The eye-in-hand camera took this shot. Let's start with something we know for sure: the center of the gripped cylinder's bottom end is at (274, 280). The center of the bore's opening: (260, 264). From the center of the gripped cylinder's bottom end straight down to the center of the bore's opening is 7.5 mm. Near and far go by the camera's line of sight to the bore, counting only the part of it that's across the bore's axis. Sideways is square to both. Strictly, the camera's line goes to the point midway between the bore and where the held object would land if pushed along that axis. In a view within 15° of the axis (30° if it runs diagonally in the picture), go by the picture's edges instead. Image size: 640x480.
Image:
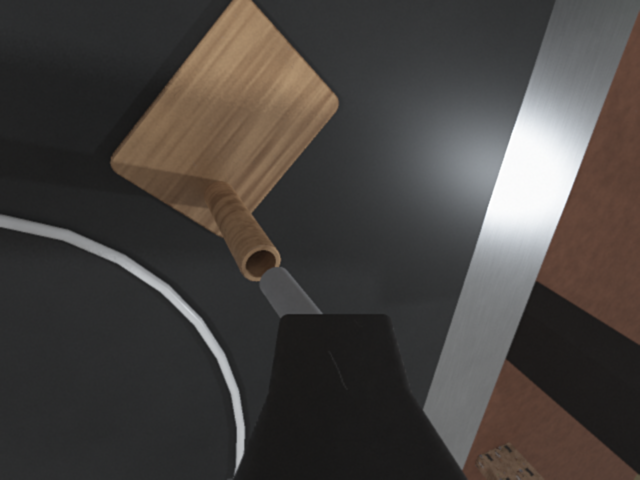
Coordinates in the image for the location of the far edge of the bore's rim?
(267, 274)
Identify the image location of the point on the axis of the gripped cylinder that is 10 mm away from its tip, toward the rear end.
(289, 300)
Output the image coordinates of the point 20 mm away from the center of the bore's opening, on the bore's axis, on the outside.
(284, 302)
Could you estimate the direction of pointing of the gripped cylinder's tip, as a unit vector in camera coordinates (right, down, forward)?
[-0.48, -0.45, 0.75]
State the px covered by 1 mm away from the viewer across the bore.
2.8
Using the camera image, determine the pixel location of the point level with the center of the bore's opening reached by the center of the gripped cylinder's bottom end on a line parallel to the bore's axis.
(266, 267)
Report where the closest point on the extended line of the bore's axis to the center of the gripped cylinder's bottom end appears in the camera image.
(268, 277)
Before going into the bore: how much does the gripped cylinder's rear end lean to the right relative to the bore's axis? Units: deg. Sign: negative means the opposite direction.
3
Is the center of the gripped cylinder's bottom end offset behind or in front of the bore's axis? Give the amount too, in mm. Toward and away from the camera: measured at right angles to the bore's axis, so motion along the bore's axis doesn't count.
behind, 2 mm
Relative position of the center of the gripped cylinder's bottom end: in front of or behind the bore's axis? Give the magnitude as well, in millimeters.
behind, 2 mm
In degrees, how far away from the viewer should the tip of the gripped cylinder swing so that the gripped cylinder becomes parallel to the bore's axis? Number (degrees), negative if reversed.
3
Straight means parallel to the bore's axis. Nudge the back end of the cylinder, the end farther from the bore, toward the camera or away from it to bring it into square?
Toward the camera
